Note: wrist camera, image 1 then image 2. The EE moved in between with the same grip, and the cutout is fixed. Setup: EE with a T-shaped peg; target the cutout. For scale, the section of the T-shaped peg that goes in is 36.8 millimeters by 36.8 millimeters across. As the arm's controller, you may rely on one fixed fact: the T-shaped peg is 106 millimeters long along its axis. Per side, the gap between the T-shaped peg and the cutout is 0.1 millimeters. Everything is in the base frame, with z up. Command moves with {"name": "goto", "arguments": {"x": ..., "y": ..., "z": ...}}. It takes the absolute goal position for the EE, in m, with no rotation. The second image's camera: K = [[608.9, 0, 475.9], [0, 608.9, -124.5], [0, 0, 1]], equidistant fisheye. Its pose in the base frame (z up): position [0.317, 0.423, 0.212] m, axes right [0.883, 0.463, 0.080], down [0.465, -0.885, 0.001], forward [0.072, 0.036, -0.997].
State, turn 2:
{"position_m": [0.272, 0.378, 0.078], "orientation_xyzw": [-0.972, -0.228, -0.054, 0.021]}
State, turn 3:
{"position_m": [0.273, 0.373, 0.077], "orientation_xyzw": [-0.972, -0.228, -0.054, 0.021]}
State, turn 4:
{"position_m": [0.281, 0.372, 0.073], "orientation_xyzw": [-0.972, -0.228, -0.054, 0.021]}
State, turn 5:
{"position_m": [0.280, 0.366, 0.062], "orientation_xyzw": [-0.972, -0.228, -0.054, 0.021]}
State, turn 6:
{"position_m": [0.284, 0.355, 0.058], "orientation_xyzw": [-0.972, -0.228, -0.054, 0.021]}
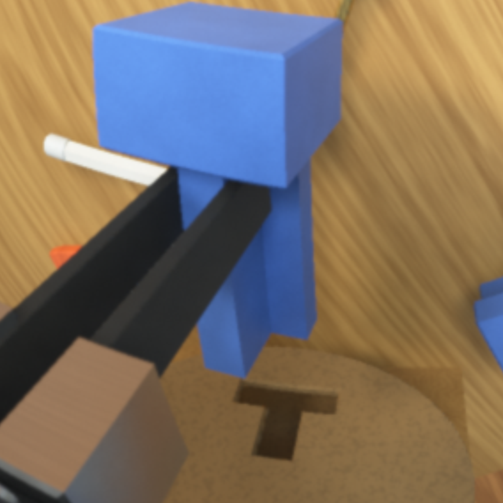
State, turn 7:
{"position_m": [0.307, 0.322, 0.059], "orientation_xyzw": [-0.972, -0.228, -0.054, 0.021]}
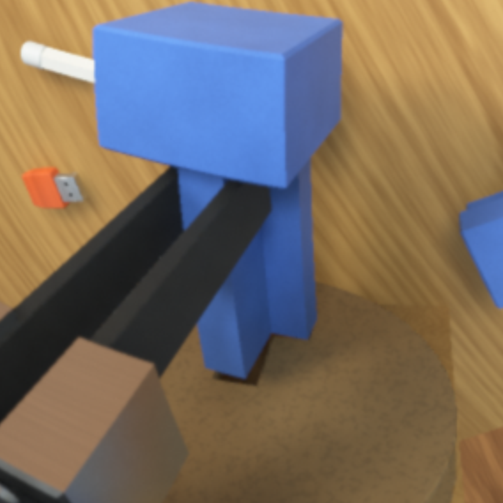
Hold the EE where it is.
{"name": "goto", "arguments": {"x": 0.307, "y": 0.322, "z": 0.059}}
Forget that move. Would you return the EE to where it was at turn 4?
{"name": "goto", "arguments": {"x": 0.281, "y": 0.372, "z": 0.073}}
